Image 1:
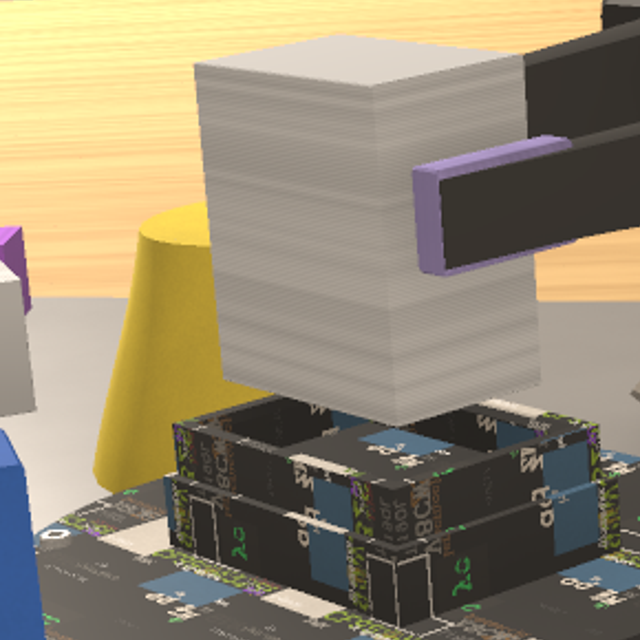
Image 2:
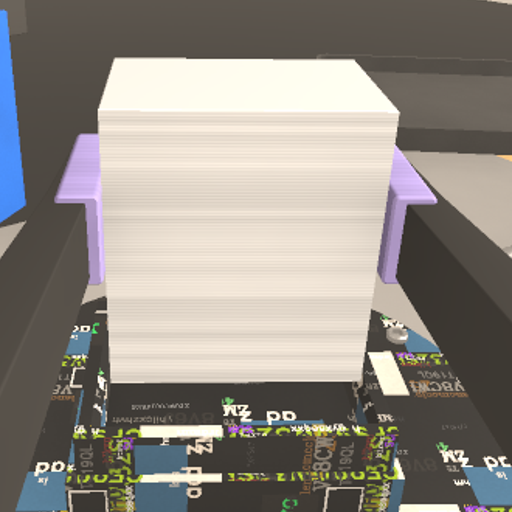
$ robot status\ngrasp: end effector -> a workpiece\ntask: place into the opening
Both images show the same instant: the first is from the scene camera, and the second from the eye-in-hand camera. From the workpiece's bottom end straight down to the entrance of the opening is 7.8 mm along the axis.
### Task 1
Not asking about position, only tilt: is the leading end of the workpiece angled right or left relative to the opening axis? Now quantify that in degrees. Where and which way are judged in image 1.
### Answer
0°
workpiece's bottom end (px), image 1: (379, 382)
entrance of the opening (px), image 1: (380, 424)
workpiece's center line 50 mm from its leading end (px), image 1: (358, 109)
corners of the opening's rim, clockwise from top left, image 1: (208, 422), (366, 376), (560, 426), (397, 477)
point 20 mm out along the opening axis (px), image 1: (372, 318)
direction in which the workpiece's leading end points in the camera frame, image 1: [0.08, 0.94, 0.34]
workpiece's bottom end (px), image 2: (230, 333)
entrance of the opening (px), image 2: (229, 359)
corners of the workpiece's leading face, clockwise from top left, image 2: (122, 292), (329, 291), (360, 382), (110, 384)
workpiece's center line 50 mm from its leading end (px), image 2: (239, 125)
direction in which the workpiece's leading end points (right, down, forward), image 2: [-0.02, 0.91, 0.42]
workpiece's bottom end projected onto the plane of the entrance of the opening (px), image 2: (229, 360)
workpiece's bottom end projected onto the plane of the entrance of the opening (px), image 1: (382, 423)
